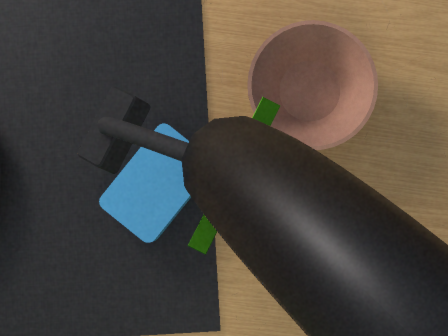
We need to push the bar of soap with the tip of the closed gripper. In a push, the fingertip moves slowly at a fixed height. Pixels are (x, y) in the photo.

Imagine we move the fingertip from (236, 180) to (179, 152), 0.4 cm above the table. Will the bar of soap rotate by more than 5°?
Yes.
